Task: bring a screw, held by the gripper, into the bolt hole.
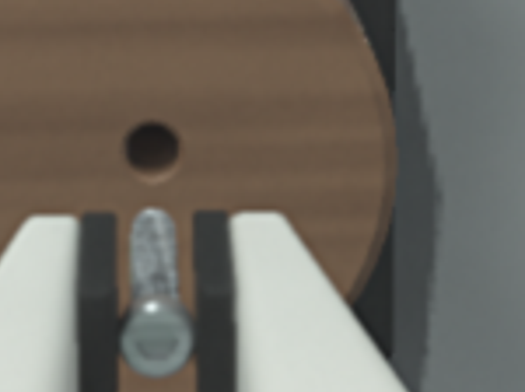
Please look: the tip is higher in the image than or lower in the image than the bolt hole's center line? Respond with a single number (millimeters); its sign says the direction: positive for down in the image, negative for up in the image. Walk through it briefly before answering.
Tip at (153, 229), bolt hole at (152, 151)
Gap along the axis ≈ 24.2 mm
Pushed straight in, it lands at (151, 144)
Its miss has a component of 7.1 px up in the image
Scale that way ≈ 12.43 px/mm
Offset = 7.1 / 12.43 = 0.6 mm
=> -0.6
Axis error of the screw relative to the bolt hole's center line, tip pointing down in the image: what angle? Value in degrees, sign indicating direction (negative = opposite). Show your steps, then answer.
Tip at (153, 229)
20 mm back along its center line: (155, 316)
If it were straight, that would be at (155, 318)
The difference has a component of 2.3 px up in the image
At about 15.52 px/mm, that's 2.3 / 15.52 = 0.1 mm
Its back end leans asin(0.1 / 20) = 0° that way
=> 0
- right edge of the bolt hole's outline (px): (179, 151)
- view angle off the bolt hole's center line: 14°
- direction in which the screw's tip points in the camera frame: [0.00, -0.29, 0.96]
